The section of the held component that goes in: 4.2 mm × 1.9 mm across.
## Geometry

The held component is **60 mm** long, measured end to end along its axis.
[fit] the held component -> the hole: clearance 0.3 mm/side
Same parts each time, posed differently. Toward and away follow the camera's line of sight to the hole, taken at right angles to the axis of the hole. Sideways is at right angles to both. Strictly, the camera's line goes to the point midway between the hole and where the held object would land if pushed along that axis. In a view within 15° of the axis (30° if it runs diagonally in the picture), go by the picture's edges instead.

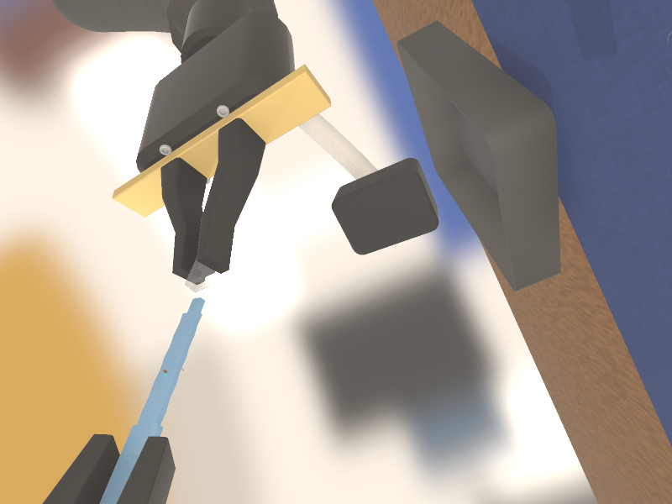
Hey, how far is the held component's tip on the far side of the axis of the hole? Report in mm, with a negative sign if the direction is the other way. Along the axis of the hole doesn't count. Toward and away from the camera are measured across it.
-8

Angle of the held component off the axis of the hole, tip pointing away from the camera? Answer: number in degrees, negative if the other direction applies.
0

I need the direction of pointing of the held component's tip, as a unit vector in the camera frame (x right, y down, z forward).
[0.04, -0.67, 0.74]

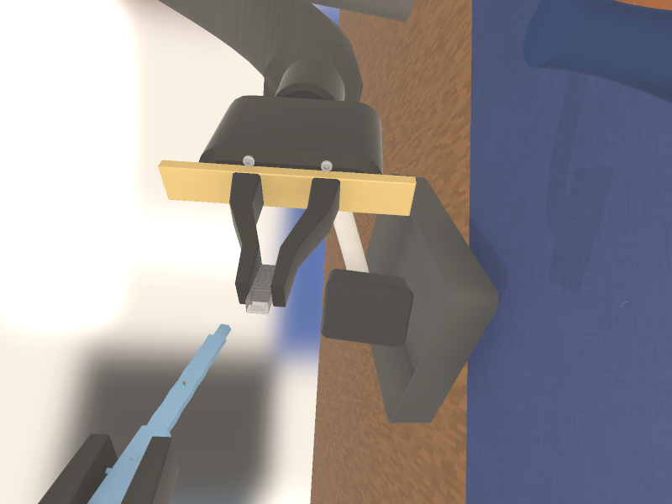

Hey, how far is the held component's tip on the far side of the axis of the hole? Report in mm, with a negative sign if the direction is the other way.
8

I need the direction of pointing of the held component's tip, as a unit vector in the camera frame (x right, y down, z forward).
[0.17, -0.47, 0.86]

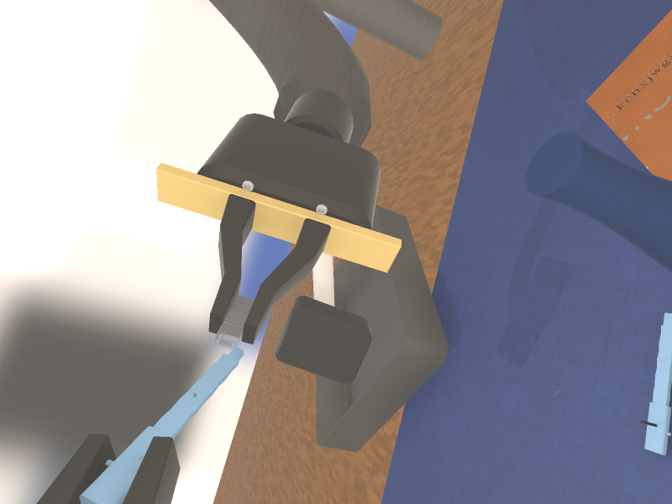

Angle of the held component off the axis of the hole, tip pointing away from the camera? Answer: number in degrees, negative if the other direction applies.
4

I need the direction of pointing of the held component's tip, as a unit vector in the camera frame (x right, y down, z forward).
[0.25, -0.30, 0.92]

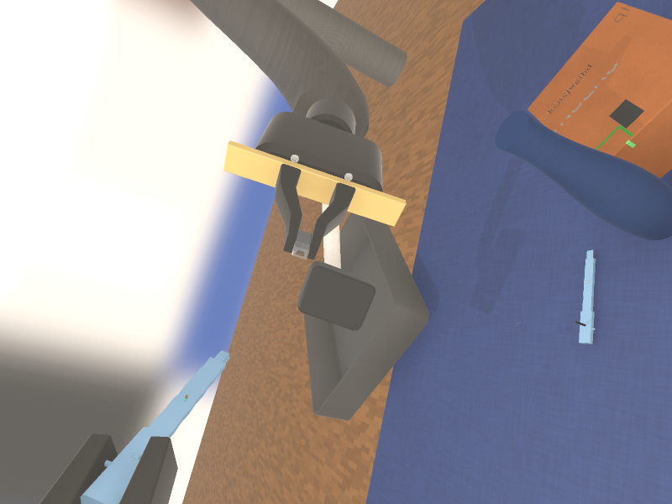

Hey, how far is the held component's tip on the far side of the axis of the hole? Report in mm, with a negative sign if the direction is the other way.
14

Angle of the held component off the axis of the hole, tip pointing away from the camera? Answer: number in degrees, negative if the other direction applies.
5

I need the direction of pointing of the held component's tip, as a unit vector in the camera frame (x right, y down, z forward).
[0.15, -0.26, 0.95]

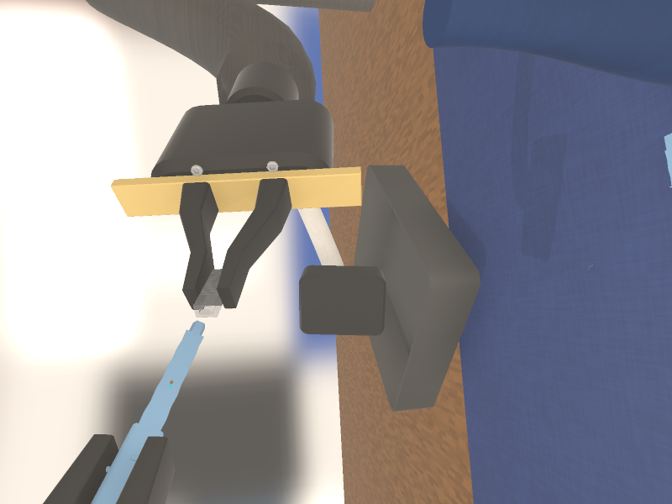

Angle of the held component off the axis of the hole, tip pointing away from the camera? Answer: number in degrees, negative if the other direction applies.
0

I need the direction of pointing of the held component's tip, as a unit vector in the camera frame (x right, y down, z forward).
[0.02, -0.49, 0.87]

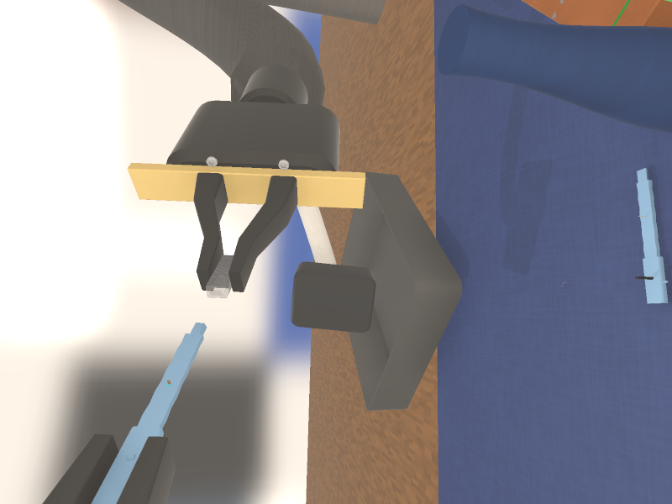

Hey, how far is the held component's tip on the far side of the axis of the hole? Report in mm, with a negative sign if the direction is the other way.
0

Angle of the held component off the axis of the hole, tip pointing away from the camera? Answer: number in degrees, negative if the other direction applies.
0

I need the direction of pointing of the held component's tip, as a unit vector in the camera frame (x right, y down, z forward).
[0.02, -0.48, 0.88]
